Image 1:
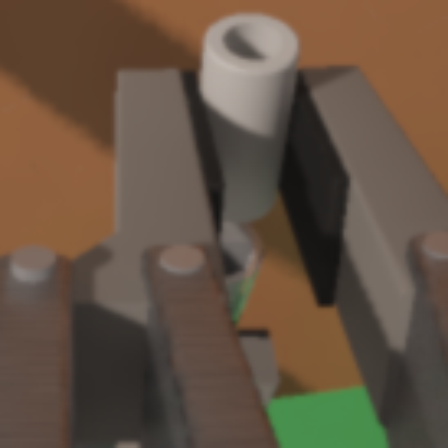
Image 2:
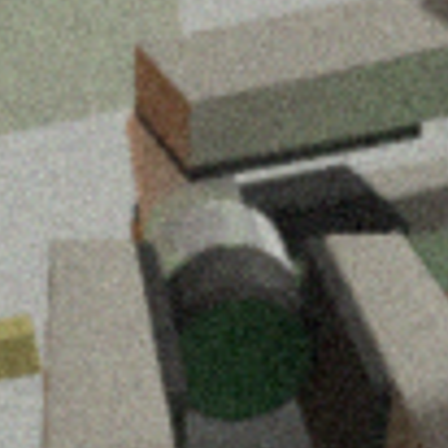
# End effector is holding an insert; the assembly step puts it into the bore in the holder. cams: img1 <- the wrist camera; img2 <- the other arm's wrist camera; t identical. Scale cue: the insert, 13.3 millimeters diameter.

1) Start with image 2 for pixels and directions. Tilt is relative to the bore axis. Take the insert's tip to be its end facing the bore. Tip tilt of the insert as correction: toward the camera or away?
As correction, the tip should be tilted 7° toward the camera.

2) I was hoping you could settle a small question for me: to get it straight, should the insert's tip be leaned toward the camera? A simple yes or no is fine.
Yes

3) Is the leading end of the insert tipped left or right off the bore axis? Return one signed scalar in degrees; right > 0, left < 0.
-2
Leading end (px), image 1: x=233, y=191
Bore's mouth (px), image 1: x=212, y=244
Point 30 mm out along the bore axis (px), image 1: x=256, y=107
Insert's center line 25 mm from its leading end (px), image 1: x=249, y=68
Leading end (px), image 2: x=195, y=232
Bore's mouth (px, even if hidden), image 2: x=212, y=265
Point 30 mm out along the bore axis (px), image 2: x=184, y=174
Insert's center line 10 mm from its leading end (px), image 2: x=187, y=193
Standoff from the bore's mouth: 11.8 mm
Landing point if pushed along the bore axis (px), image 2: x=207, y=271
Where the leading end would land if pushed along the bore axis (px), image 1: x=216, y=241
